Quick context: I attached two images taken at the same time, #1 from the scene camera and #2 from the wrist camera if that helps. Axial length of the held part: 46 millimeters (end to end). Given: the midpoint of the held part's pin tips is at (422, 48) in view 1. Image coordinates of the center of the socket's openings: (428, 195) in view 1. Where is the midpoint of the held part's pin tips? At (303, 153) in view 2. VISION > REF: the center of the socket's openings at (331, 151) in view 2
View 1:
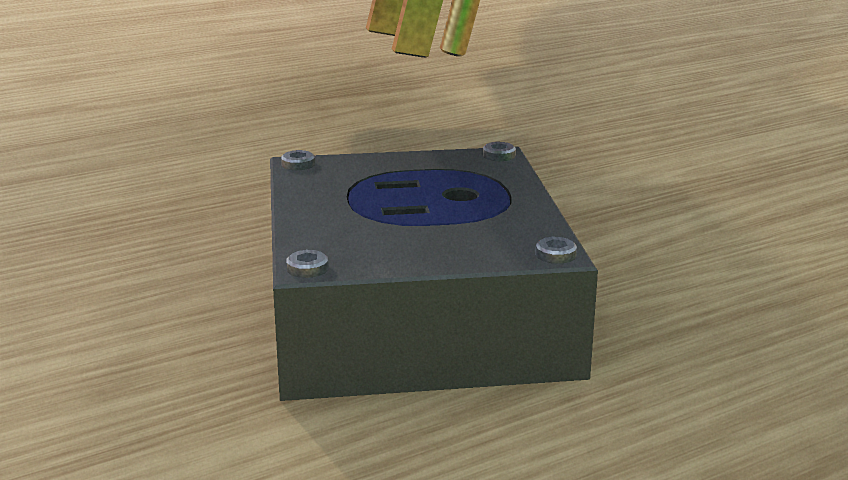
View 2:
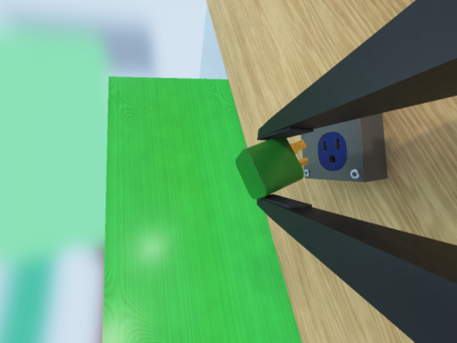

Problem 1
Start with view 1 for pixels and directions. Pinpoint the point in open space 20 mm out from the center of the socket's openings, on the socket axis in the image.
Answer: (429, 89)
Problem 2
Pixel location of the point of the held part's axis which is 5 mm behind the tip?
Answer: (429, 20)
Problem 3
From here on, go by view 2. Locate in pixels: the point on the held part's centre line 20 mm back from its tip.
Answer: (280, 162)
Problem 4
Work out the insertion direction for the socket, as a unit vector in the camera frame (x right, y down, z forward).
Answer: [0.96, -0.11, 0.28]
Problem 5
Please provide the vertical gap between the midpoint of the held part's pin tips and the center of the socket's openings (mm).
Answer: 27 mm
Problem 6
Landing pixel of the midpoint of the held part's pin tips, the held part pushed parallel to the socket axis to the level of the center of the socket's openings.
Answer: (332, 150)
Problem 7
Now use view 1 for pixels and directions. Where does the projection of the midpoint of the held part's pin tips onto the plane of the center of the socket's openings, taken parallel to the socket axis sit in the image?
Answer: (422, 192)
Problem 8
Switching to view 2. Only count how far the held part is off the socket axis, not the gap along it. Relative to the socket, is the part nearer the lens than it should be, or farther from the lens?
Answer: Nearer
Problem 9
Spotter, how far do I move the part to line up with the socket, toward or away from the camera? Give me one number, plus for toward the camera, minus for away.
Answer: -2 mm
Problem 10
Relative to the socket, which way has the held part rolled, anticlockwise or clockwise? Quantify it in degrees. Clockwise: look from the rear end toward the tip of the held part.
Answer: anticlockwise, 15°
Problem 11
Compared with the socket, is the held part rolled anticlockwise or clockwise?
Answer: anticlockwise
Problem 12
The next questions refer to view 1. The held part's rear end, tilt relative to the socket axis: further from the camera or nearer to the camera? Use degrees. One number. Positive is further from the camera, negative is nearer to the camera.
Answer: 2
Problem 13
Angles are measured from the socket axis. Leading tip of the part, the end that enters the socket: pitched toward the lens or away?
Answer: Toward the lens
